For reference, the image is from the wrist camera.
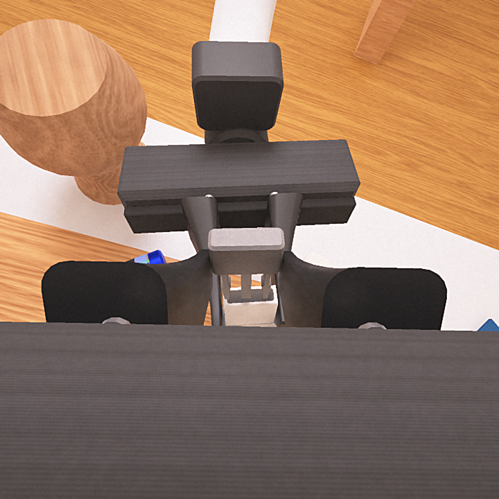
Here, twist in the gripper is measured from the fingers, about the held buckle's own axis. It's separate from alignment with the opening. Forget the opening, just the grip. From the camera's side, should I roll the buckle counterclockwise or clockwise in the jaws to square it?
clockwise

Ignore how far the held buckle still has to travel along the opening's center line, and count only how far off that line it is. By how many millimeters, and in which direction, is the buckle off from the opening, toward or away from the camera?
1.1 mm toward the camera

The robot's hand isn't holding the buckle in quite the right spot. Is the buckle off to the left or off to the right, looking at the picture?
It's off to the left.

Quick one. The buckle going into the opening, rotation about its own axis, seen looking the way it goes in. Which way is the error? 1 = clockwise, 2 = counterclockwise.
1
